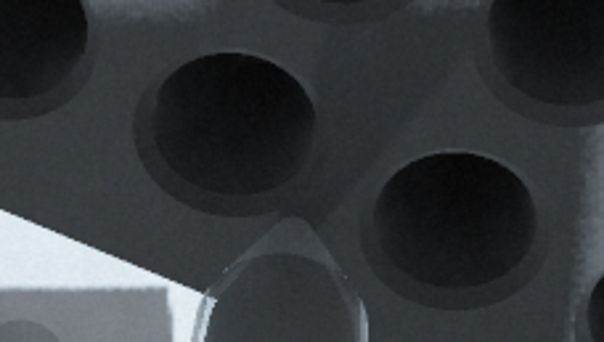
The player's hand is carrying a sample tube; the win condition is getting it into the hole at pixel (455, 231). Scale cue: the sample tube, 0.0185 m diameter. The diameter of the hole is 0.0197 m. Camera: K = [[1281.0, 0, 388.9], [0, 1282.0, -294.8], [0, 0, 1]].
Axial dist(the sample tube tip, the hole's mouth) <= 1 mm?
yes
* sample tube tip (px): x=293, y=233
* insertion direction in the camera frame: [0.03, -0.30, 0.95]
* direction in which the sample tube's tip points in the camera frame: [0.00, -0.21, 0.98]
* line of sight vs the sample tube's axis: 35 degrees
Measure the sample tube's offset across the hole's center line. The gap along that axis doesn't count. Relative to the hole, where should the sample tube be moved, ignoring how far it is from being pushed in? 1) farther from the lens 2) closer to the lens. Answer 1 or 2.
2
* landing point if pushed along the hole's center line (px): x=293, y=231
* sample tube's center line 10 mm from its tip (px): x=286, y=289
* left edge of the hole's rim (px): x=373, y=226
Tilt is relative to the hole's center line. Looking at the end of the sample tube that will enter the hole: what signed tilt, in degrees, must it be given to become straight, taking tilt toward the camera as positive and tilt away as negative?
5°
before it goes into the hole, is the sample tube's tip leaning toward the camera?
no
